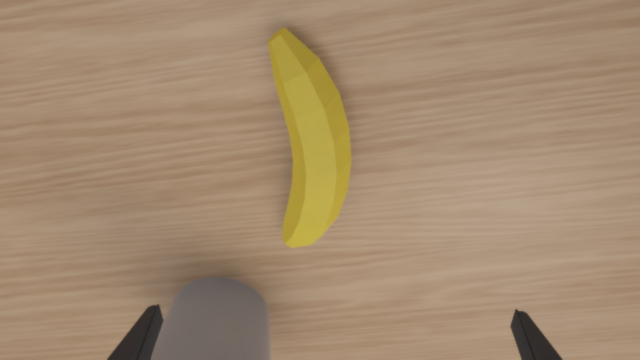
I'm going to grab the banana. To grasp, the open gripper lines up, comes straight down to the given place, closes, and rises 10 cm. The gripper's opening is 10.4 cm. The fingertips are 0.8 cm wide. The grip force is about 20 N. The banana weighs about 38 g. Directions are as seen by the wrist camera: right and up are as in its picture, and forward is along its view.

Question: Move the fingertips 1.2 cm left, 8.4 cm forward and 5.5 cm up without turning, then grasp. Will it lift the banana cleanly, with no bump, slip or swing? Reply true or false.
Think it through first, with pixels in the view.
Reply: Open fingertips: (191, 147) and (417, 148)
Their height above the table: 0.8 cm
Way in: clear.
The fingers overlap it by 1.5 cm from their tips.
Width at the pads: 2.6 cm
Once gripped, the pads press on it head-on.
Weight: about 38 g
Center of mass: (313, 159), 0.5 cm horizontally from the middle of where it's gripped
The pads can hold that.
Answer: true

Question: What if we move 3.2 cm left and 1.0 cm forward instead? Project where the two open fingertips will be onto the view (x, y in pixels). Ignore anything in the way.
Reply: (71, 303) and (397, 308)

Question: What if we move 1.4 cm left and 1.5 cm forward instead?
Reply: (134, 300) and (452, 304)

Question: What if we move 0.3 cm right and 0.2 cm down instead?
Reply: (172, 318) and (524, 324)

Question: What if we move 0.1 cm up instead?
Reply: (160, 309) and (511, 314)

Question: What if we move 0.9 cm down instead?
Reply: (161, 341) and (512, 347)

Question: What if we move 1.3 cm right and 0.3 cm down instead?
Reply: (203, 320) and (555, 326)

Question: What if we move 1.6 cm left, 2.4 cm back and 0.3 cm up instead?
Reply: (68, 325) and (483, 332)
